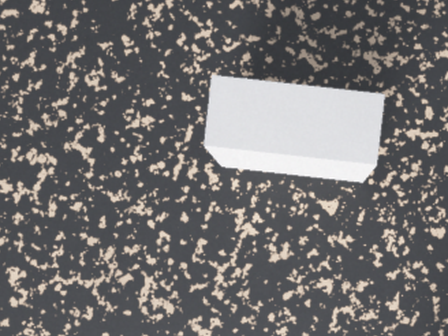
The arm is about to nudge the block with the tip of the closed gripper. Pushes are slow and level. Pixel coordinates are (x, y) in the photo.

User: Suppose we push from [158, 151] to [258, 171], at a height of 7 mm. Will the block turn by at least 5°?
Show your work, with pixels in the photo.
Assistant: In the photo, it goes mostly right.
The center of mass is at [294, 134]. Projected to the push's height, it's at [295, 142].
The push's line passes below the center of mass.
Pushing right, below the center of mass, turns it counterclockwise.
Answer: Yes
